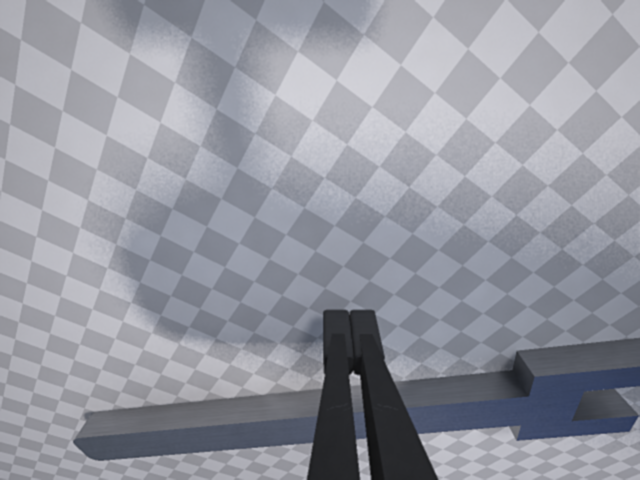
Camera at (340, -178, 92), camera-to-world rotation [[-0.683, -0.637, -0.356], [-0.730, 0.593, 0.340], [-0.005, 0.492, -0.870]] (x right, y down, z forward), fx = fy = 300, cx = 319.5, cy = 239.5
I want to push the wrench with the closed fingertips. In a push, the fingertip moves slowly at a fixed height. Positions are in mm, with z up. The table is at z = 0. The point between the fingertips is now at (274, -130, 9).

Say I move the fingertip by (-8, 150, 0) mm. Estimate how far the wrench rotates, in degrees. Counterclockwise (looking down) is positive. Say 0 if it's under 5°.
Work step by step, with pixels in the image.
The push goes from (348, 318) to (151, 462).
In the image, it goes mostly left.
The center of mass is at (366, 411).
The push's line passes above the center of mass.
Pushing left, above the center of mass, turns it counterclockwise.
Answer: 13
